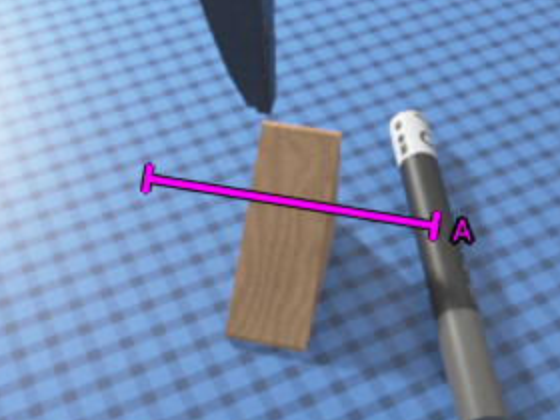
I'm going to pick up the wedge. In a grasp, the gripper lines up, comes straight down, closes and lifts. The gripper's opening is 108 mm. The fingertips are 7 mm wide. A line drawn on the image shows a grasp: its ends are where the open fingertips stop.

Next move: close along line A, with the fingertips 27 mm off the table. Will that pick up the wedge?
Yes.
